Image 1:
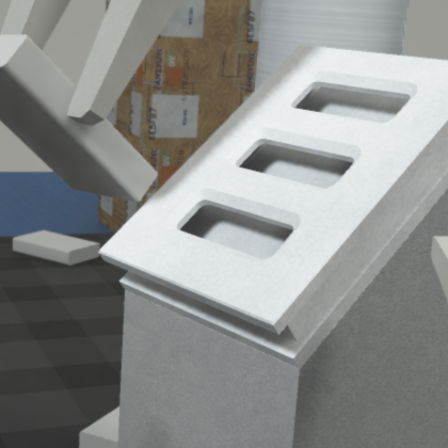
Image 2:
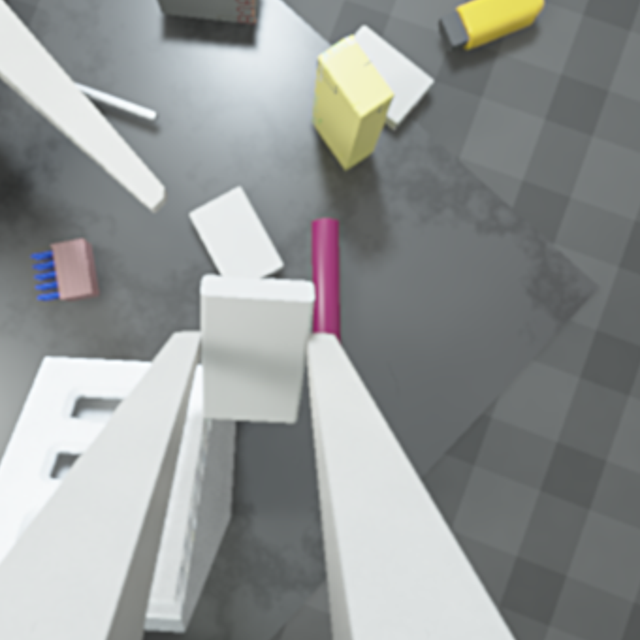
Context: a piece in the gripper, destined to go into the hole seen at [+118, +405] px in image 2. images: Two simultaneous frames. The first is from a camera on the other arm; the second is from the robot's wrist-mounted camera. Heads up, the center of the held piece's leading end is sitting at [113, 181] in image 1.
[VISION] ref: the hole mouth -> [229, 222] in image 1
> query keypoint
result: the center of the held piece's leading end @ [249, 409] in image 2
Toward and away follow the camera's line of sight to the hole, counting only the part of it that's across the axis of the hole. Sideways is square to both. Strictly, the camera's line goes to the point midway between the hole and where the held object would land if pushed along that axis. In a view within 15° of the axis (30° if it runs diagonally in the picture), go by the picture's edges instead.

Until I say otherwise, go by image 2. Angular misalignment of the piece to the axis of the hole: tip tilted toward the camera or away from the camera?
Toward
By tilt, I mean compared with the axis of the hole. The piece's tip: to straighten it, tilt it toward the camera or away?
Away, by 8°.
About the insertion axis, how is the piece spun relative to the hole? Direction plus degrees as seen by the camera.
CCW 3°
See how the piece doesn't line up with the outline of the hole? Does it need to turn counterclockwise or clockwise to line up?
clockwise
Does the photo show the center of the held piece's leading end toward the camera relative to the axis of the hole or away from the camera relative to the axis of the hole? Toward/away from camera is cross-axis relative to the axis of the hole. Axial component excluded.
Toward
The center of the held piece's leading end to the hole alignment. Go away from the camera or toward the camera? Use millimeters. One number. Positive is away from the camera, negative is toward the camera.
+11.4
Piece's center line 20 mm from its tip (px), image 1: [56, 124]
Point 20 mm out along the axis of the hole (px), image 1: [185, 148]
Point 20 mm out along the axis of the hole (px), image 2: [105, 362]
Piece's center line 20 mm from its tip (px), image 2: [253, 358]
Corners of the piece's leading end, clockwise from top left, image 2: [203, 397], [295, 402], [296, 423], [200, 417]
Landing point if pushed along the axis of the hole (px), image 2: [249, 412]
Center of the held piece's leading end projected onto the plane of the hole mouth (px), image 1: [116, 186]
